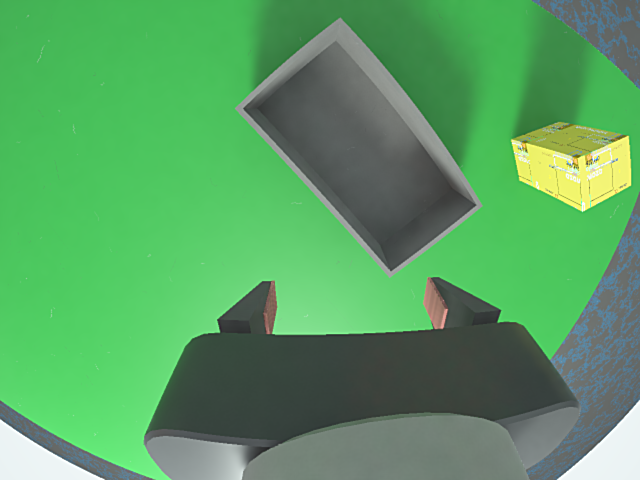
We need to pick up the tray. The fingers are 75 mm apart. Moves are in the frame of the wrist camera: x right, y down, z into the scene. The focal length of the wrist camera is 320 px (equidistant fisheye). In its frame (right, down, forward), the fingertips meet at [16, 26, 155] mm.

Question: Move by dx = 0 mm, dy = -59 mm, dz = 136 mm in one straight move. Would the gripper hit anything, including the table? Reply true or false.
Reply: true

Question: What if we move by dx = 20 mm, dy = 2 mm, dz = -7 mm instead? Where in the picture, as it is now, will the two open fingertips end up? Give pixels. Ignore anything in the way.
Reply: [316, 301] and [465, 295]

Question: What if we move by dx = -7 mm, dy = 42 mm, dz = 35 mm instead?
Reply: [274, 349] and [393, 347]

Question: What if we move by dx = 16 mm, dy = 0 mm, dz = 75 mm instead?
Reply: [312, 276] and [413, 274]

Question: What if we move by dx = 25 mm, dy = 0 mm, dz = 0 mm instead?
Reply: [326, 294] and [468, 288]
